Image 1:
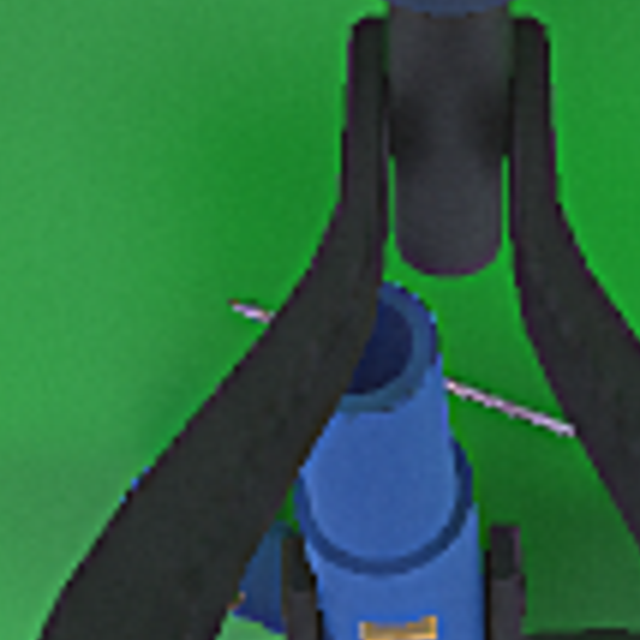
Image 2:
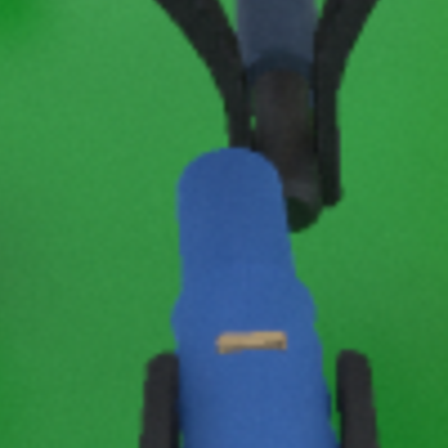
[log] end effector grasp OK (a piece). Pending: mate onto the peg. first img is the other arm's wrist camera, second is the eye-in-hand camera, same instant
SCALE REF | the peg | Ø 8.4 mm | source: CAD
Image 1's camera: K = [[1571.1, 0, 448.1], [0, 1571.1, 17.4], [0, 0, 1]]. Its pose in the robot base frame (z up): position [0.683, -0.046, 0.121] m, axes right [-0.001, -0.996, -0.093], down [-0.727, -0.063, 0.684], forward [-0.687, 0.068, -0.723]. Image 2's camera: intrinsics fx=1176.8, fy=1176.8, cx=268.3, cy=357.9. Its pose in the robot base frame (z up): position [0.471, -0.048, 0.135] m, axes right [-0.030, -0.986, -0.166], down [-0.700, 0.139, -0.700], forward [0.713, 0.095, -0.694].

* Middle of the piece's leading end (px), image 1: (356, 344)
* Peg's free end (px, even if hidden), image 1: (448, 246)
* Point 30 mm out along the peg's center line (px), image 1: (448, 459)
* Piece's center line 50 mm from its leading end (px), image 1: (410, 630)
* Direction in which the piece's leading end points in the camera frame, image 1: [-0.06, -0.70, -0.71]
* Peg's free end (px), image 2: (289, 214)
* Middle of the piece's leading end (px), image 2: (228, 189)
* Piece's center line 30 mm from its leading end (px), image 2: (249, 372)
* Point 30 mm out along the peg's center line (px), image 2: (300, 385)
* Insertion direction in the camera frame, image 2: [-0.03, -0.69, 0.72]
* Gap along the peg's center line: 3.2 mm
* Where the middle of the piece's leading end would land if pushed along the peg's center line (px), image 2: (228, 174)
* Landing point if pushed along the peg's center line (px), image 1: (354, 318)

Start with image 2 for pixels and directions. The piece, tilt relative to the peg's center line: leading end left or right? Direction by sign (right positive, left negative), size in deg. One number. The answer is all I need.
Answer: -3.8

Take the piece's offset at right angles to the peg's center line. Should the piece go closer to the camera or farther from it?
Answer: Farther

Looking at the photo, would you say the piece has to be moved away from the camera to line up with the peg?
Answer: Yes
